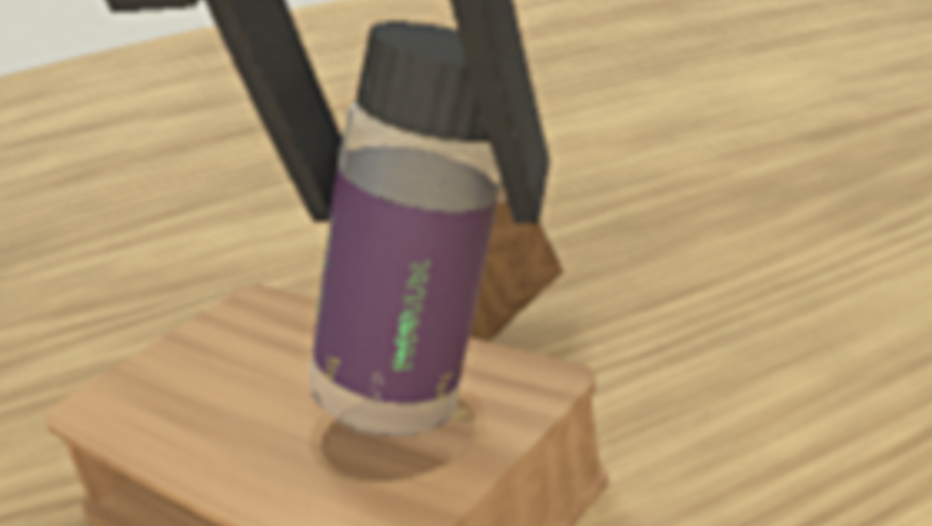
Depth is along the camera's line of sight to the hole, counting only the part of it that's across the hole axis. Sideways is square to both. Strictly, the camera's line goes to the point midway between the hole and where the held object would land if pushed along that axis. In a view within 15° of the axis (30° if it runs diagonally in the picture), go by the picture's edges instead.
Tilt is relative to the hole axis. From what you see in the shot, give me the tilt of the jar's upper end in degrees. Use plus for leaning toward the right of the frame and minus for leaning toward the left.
19°

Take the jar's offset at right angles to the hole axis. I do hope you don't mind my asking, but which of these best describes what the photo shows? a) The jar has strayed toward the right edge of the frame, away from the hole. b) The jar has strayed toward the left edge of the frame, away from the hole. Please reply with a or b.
b

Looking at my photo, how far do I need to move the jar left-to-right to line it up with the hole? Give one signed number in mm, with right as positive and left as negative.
+1.5 mm

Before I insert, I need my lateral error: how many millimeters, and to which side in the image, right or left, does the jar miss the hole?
1.5 mm, left
